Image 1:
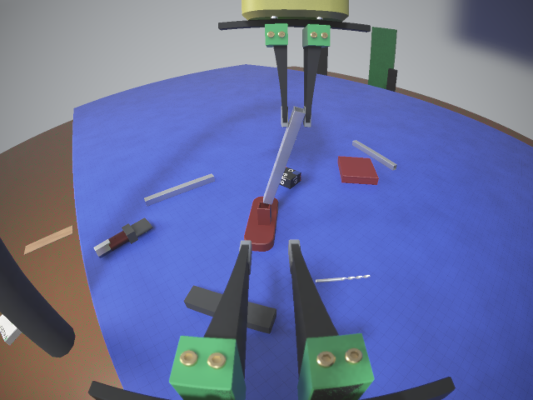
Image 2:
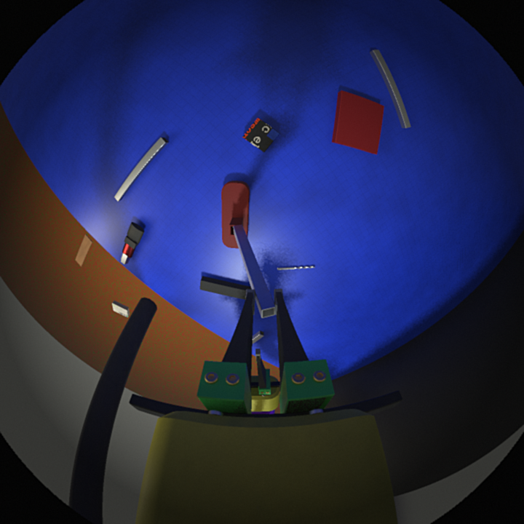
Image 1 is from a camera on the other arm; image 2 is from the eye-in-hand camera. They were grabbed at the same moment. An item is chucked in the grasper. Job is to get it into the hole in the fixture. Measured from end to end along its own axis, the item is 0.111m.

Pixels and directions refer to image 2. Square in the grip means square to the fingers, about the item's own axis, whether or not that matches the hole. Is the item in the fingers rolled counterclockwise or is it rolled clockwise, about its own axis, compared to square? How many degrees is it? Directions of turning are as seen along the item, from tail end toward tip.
Unclear from this view: probably between 25 deg clockwise and 5 deg counterclockwise. I'd look again from closer, or from another side.
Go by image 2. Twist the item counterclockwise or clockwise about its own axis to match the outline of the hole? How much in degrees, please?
Unclear from this view: somewhere between 11 deg clockwise and 19 deg counterclockwise. A closer look or another angle would help.
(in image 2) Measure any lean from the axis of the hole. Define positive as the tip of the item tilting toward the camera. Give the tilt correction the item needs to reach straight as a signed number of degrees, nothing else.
-2
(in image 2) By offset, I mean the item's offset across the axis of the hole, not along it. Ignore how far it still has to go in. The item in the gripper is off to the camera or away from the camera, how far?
To the camera, 4.4 mm.
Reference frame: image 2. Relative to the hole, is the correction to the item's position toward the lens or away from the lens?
Away from the lens
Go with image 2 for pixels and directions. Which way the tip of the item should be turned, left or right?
It should be turned to the right.
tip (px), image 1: (267, 200)
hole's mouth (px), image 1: (264, 205)
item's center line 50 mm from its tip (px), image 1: (280, 164)
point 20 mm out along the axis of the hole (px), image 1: (263, 190)
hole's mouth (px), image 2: (235, 230)
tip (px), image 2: (238, 229)
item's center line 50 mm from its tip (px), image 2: (248, 257)
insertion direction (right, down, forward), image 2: [0.00, -0.54, 0.84]
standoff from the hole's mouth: 3.6 mm
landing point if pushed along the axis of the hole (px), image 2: (238, 227)
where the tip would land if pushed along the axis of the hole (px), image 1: (267, 203)
